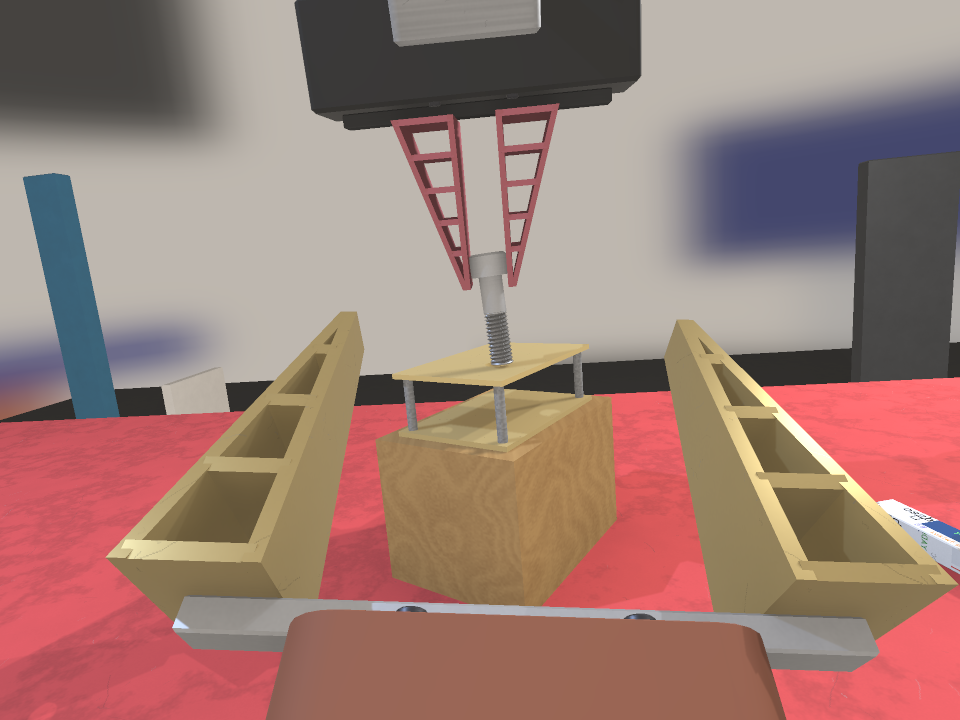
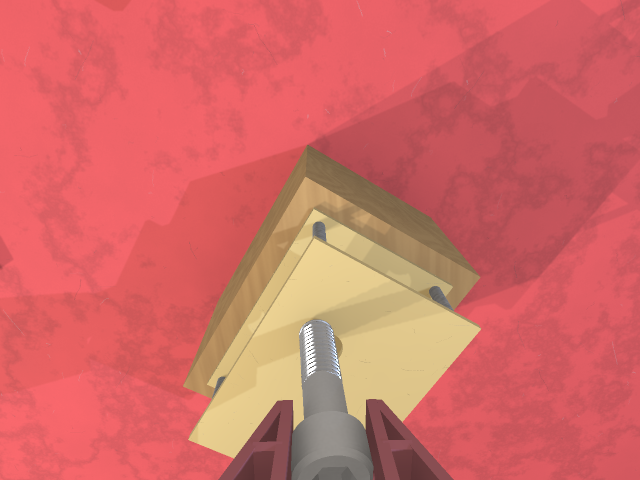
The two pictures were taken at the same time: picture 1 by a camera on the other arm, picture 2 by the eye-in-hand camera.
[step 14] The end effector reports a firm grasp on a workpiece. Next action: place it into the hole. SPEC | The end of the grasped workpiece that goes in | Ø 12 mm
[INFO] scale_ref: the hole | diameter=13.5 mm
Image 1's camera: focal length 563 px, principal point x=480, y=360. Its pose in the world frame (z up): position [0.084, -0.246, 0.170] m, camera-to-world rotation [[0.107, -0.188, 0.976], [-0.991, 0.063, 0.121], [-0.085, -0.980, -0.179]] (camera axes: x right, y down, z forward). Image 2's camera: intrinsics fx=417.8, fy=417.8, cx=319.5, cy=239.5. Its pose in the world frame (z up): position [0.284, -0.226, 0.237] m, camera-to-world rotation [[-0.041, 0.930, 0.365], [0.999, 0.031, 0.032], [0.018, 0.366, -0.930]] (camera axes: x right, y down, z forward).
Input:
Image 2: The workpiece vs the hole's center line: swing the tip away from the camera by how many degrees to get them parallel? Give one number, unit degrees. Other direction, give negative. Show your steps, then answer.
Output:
If it were straight, the workpiece would be seen about 34° from end-on
It's seen about 35° from end-on
Its rear end leans 35 - 34 = 1° away from the camera, so its tip points toward the camera
So: +1
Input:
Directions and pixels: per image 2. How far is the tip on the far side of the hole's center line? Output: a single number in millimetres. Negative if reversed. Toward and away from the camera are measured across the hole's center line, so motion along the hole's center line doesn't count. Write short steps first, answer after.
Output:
Image 2: tip at x=316, y=333, hole at x=323, y=348
Image 1: tip at x=502, y=363, hole at x=497, y=363
Let g be the gap along the axis, d the offset away from image 2's camera, and s the offset to the right in image 2
s ≈ -2.5 mm
In image 2 it looks -5.2 mm out along the axis: 0.59 g + 0.81 d + 0.01 s = -5.2
In image 1 it looks 0.2 mm out along the axis: 0.98 g + 0.19 d = 0.2
Solving: g = 1.7 mm, d = -7.6 mm
So: -7.6
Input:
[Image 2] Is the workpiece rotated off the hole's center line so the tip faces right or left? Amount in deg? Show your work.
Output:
Tip at x=316, y=333
50 mm back along its center line: x=331, y=459
If it were straight, that would be at x=318, y=456
The difference has a component of 12.6 px right
At about 4.31 px/mm, that's 12.6 / 4.31 = 2.9 mm
Its rear end leans asin(2.9 / 50) = 3° that way, so its tip points left
So: left, 3 degrees
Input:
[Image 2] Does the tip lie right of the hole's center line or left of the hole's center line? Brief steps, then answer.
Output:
Tip at x=316, y=333, hole at x=323, y=348
Gap along the axis ≈ 1.6 mm
Pushed straight in, it lands at x=316, y=330
Its miss has a component of 7.1 px left
Scale that way ≈ 2.86 px/mm
Offset = 7.1 / 2.86 = 2.5 mm
So: left
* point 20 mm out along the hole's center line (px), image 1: x=494, y=326
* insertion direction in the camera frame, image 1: [0.08, 0.98, 0.18]
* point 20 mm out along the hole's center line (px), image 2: x=325, y=387
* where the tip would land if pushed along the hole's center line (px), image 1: x=502, y=366
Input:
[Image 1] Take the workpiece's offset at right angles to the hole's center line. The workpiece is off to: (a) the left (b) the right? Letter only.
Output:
b
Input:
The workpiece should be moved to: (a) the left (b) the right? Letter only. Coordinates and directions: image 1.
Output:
a
